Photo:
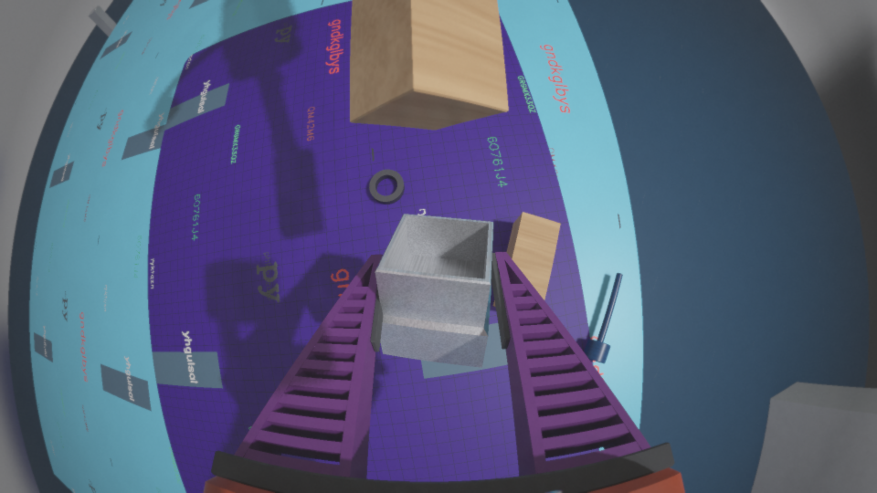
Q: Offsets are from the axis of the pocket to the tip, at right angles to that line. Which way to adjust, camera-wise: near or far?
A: Far.
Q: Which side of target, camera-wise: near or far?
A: Near.
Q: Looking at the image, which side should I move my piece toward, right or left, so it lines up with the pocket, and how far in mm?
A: Right, 3.3 mm
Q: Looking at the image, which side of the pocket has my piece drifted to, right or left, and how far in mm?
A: Left, 3.3 mm
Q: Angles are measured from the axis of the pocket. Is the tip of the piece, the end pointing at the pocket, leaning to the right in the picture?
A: Yes
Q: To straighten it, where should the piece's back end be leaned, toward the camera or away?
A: It should be leaned toward the camera.
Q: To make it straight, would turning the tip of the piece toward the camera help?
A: No
